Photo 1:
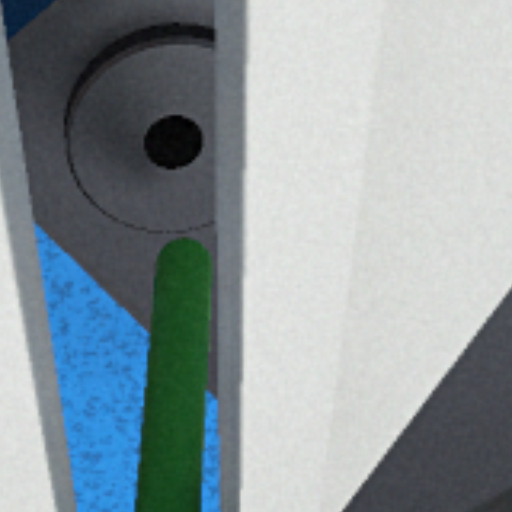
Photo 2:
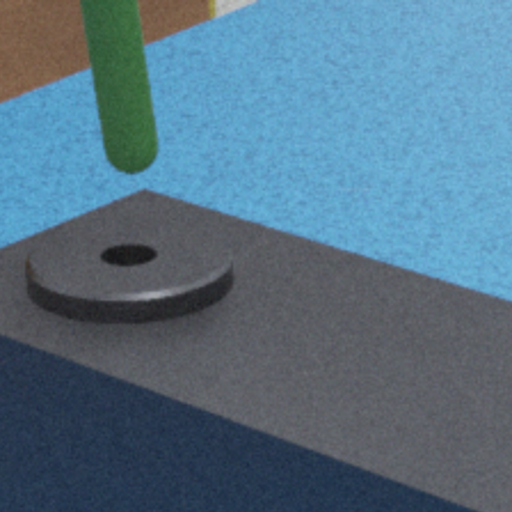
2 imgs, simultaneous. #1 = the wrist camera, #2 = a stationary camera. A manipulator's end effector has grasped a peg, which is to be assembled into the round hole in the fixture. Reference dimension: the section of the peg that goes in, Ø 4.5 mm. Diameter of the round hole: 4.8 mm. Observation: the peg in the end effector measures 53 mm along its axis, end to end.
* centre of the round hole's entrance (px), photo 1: (173, 142)
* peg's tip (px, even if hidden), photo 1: (185, 250)
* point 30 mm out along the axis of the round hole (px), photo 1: (202, 382)
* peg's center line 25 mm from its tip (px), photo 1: (170, 470)
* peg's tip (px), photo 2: (135, 171)
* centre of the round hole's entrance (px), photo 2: (128, 255)
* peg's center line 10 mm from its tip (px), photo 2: (116, 53)
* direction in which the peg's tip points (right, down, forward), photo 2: [0.16, 0.86, 0.49]
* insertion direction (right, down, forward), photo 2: [0.05, 0.88, 0.47]
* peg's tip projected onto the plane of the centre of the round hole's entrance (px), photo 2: (139, 273)
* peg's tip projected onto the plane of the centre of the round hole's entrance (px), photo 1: (177, 187)

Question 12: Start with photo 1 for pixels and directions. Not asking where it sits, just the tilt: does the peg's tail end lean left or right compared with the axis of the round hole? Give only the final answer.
left

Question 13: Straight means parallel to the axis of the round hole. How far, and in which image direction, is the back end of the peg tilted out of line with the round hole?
6° to the left

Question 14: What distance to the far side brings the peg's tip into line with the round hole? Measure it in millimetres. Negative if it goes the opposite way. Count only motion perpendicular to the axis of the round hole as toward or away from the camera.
-4.1

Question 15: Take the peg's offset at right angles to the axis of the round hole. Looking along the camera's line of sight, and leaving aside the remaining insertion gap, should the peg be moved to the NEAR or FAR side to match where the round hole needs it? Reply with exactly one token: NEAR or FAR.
NEAR

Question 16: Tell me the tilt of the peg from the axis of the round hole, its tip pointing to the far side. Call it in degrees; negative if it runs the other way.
0

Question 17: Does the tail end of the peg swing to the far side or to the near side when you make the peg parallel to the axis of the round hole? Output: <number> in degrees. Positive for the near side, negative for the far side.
0
